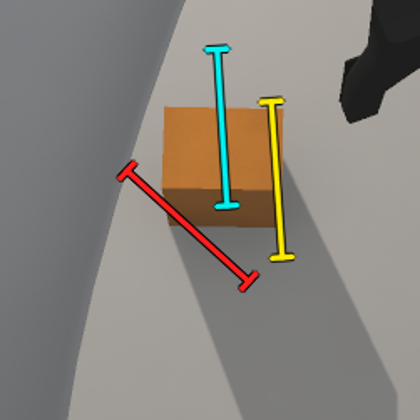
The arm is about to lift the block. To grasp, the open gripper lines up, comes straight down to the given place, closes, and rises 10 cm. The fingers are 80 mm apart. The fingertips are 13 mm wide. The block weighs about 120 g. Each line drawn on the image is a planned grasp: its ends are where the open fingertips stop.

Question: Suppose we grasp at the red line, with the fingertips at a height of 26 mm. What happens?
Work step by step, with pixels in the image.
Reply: Open fingertips: (127, 170) and (248, 281)
Way in: clear.
The fingers overlap it by 36 mm from their tips.
They meet a corner or a slope.
That's too steep for friction to hold.
Answer: It slips out as the fingers close.
